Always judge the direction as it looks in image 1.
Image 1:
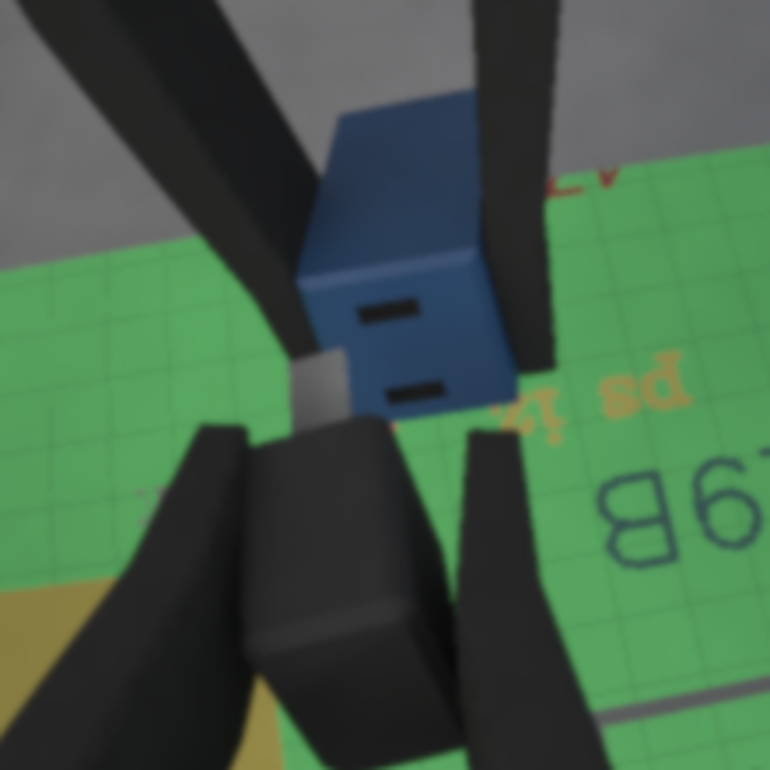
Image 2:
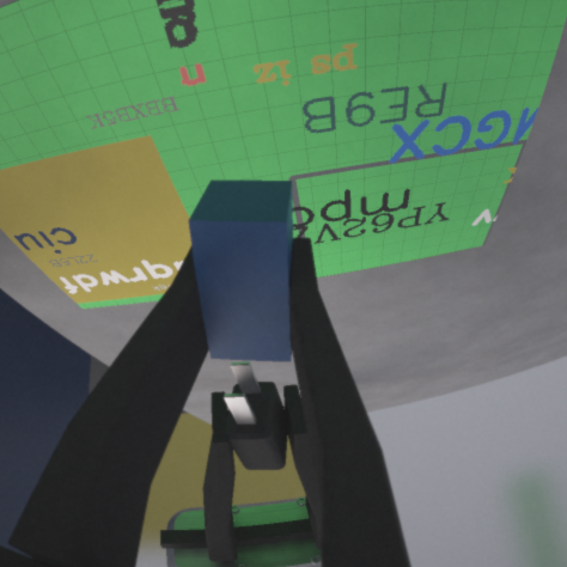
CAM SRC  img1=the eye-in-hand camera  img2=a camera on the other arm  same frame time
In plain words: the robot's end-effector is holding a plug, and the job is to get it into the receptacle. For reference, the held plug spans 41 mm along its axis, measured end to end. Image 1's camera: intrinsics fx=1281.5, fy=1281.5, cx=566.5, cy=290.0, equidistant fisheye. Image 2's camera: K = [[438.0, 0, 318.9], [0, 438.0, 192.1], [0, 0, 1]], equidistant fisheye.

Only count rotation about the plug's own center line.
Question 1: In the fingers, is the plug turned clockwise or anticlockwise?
anticlockwise
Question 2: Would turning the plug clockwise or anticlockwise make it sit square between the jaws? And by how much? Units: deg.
clockwise, 13°
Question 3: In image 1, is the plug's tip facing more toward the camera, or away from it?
away
